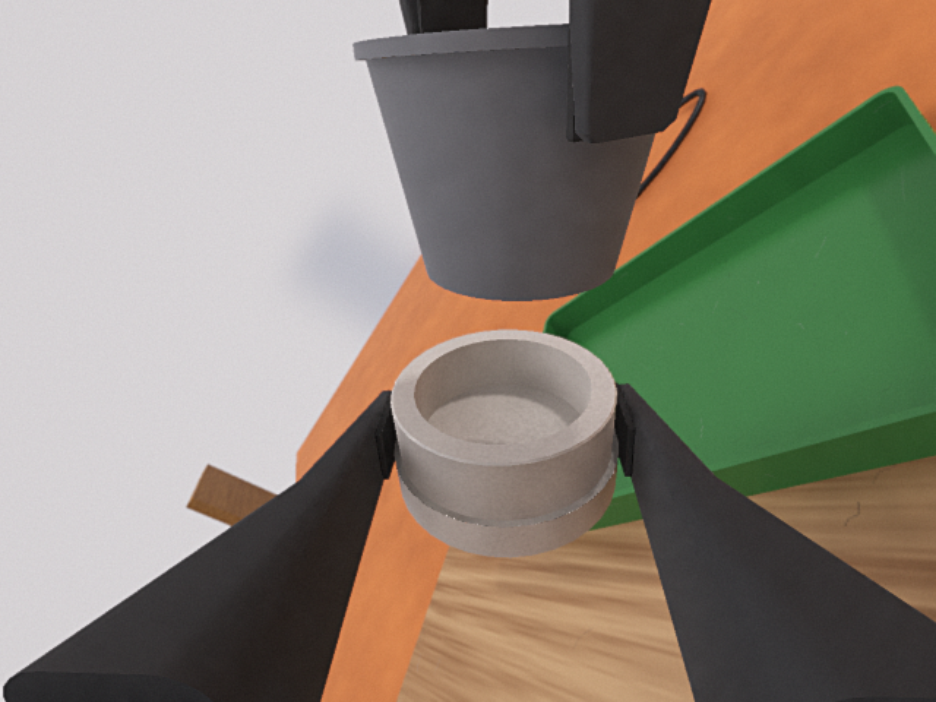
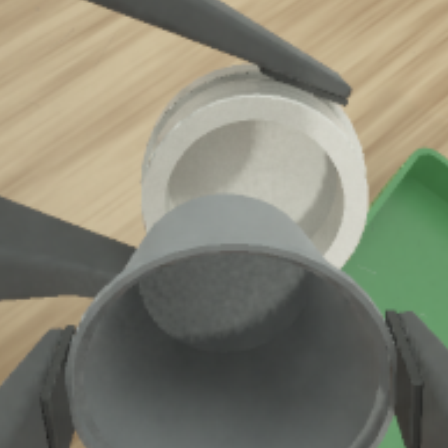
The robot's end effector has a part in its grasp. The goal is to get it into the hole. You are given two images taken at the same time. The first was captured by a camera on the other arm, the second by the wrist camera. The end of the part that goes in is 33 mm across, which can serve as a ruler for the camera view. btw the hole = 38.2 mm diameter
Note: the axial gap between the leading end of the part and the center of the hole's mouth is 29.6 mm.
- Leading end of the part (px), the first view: [519, 263]
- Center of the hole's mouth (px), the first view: [501, 384]
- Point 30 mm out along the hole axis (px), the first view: [494, 253]
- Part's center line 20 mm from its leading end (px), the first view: [519, 143]
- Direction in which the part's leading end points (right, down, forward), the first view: [0.05, 0.87, 0.49]
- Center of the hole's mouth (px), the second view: [253, 207]
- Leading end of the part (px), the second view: [224, 277]
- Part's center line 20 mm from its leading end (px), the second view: [227, 337]
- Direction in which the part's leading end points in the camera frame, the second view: [0.03, -0.45, 0.89]
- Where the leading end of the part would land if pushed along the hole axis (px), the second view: [225, 216]
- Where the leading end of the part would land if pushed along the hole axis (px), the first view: [522, 396]
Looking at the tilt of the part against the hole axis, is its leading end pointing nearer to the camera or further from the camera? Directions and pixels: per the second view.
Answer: Nearer
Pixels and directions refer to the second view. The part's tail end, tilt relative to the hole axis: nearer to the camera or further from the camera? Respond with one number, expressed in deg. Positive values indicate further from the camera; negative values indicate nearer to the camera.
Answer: 3
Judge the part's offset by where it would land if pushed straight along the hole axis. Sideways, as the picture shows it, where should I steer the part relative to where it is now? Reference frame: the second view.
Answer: Further right
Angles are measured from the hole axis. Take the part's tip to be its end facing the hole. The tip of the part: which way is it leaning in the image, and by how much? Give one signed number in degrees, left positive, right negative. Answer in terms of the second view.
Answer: 2°
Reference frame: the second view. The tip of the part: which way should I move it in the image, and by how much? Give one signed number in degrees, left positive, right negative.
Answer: -2°
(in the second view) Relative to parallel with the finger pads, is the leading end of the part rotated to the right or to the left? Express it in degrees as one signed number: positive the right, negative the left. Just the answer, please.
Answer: -2
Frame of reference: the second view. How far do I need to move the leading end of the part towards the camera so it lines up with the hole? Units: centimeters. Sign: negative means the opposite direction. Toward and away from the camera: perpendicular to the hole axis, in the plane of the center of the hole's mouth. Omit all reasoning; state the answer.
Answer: 0.21
